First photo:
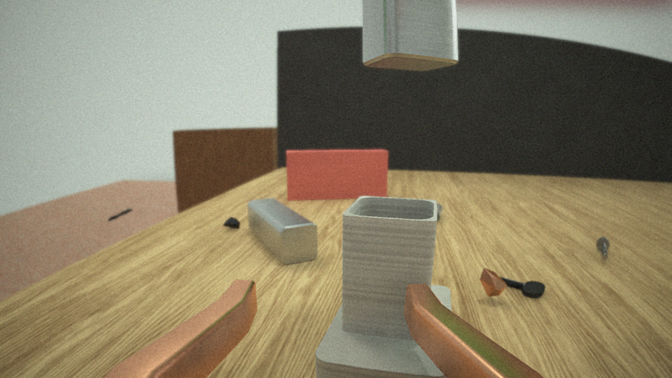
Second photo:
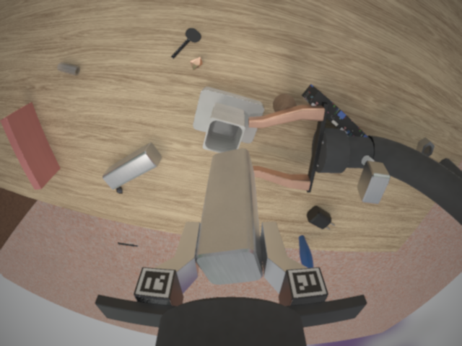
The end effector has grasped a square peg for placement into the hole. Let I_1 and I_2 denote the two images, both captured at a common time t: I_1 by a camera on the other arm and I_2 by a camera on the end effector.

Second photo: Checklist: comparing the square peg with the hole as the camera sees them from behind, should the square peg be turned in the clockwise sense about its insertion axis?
Yes
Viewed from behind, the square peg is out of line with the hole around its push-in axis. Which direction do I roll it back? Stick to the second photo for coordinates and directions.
Clockwise
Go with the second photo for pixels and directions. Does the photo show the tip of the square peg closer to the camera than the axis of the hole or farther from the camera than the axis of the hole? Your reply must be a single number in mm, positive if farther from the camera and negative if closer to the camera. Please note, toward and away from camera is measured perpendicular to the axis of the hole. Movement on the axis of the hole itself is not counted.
-4.1
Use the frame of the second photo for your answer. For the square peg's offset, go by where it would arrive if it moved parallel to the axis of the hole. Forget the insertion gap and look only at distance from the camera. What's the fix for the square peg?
Move it away from the camera.
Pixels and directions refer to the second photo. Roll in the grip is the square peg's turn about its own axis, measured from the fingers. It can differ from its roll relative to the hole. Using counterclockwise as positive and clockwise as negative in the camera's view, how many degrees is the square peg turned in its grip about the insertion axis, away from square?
+15°
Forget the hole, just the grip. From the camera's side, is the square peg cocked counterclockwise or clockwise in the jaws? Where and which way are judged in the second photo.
counterclockwise
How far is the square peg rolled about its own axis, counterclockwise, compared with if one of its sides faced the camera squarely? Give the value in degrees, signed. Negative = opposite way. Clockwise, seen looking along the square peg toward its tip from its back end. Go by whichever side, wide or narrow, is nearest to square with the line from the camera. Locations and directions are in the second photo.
16
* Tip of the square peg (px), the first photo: (409, 64)
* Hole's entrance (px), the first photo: (393, 207)
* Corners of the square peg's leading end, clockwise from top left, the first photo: (362, 66), (390, 56), (459, 63), (423, 71)
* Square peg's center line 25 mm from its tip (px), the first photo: (408, 7)
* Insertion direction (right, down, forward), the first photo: [0.00, 0.98, 0.19]
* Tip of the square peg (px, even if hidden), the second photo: (233, 166)
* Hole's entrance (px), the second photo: (223, 137)
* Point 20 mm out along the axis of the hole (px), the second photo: (222, 146)
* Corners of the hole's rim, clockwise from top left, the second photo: (211, 118), (244, 127), (234, 155), (203, 147)
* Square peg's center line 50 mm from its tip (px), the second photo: (232, 204)
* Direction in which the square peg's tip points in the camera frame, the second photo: [0.03, -0.56, 0.83]
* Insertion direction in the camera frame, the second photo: [0.03, -0.56, 0.83]
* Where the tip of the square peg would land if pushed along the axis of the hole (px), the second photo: (234, 135)
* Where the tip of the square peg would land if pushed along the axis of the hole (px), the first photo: (405, 213)
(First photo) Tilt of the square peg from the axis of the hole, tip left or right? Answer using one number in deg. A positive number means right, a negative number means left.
0
